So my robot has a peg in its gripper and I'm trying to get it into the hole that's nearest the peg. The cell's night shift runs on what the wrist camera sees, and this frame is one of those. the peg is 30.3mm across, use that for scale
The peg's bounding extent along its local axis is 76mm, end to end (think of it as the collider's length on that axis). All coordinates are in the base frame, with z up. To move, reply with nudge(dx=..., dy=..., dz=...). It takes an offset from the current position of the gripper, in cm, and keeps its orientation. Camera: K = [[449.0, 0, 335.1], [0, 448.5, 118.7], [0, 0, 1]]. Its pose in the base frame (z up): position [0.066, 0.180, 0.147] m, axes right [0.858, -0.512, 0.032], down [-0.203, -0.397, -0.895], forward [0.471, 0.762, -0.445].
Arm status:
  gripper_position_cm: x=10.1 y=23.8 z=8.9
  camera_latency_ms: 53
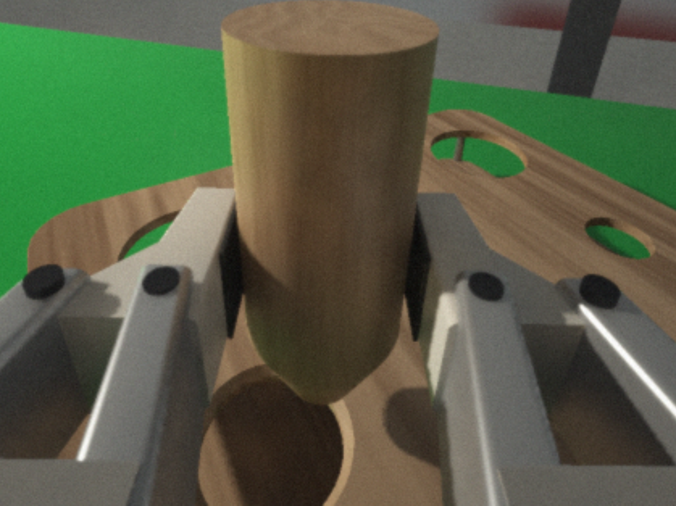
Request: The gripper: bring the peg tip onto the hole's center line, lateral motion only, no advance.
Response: nudge(dx=-1.3, dy=-0.2, dz=0.0)
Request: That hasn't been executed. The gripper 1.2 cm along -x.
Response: nudge(dx=-1.2, dy=0.0, dz=0.0)
